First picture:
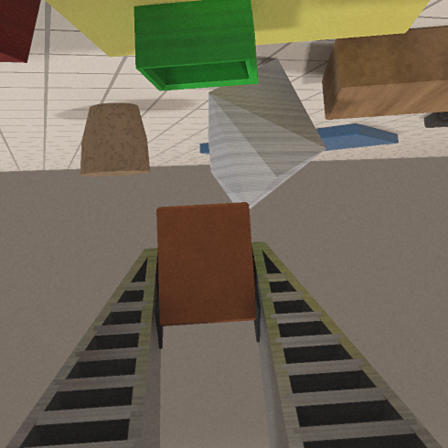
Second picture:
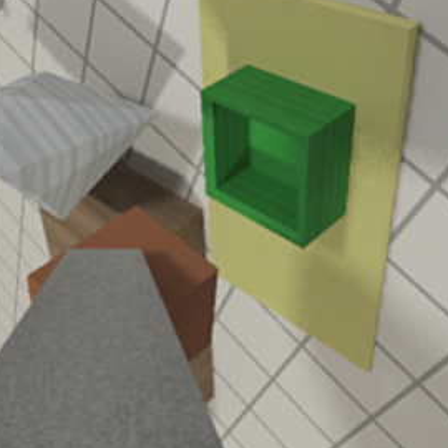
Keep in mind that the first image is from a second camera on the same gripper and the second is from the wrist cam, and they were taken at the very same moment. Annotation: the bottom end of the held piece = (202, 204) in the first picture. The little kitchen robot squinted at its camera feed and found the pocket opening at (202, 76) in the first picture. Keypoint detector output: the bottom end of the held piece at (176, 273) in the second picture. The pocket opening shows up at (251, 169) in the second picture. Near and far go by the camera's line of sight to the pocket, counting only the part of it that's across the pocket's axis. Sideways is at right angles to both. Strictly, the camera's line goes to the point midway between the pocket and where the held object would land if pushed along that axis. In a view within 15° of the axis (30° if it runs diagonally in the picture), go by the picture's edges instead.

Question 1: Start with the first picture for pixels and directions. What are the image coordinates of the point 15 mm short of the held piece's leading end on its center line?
(206, 274)
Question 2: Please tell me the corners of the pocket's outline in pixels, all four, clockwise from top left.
(147, 69), (244, 62), (249, 82), (166, 88)
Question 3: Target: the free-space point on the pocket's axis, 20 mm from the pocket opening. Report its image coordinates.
(206, 156)
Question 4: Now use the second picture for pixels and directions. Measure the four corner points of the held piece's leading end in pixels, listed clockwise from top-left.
(139, 208), (218, 267), (211, 338), (140, 278)
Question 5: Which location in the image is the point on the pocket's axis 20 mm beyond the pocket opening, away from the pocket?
(182, 216)
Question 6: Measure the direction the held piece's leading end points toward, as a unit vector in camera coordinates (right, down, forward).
[0.73, -0.43, 0.53]
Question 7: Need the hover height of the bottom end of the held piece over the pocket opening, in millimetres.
31.7
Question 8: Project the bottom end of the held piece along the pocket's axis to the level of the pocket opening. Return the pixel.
(291, 188)
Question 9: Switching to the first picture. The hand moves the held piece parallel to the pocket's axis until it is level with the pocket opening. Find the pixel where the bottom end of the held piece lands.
(195, 66)
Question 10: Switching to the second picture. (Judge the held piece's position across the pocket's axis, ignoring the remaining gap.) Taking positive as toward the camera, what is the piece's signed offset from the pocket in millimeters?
+6.8 mm
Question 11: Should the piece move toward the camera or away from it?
away
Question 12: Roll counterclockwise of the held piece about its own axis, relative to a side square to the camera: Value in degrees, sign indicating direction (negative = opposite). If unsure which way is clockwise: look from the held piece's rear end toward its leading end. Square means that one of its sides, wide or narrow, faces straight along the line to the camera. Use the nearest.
+31
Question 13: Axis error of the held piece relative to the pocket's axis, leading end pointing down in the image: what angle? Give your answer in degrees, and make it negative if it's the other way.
0
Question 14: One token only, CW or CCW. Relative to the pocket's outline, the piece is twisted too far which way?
CW
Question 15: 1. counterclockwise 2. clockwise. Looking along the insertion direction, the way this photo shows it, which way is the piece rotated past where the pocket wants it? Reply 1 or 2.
2
